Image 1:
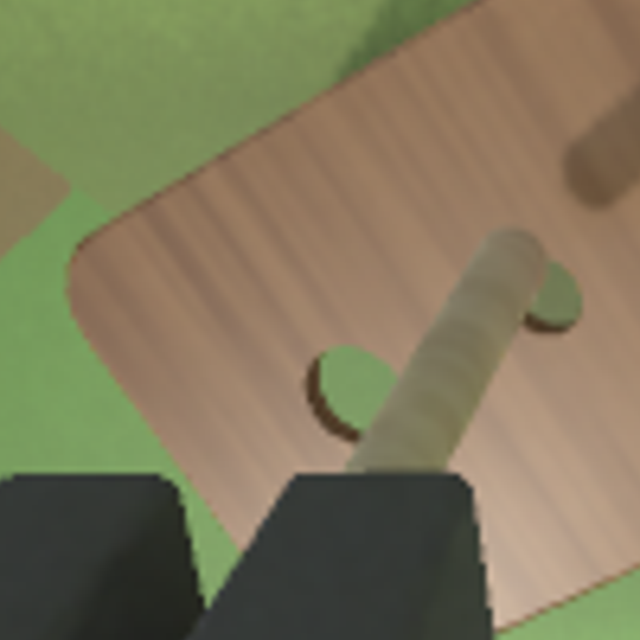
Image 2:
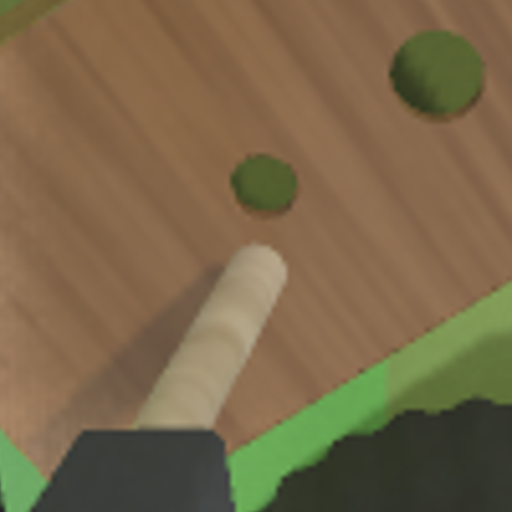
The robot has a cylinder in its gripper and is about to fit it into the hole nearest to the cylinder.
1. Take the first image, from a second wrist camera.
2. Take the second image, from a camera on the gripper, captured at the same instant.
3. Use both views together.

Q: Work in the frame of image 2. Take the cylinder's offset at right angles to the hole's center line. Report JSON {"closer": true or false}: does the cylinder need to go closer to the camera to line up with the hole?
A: {"closer": true}
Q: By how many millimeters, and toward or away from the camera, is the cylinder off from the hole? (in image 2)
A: 4 mm away from the camera.
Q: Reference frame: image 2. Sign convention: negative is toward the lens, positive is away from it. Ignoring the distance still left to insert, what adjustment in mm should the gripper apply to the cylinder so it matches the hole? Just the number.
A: -4
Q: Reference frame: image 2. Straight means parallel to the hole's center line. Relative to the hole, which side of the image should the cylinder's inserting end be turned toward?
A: Left
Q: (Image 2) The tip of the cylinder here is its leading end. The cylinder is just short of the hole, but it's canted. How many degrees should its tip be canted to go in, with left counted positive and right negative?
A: +10°
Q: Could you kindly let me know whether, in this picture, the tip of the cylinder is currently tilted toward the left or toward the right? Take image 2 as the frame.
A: The tip is tilted toward the right.
